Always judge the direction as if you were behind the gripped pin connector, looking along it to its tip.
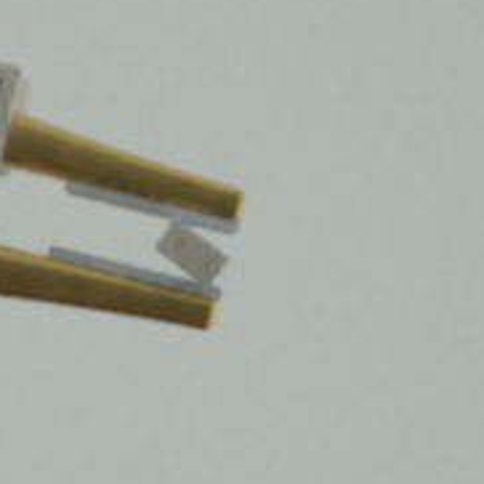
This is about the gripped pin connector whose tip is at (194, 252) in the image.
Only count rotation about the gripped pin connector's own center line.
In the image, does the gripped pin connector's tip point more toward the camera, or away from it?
toward
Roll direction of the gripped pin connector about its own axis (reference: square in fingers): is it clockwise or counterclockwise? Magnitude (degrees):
22° counterclockwise
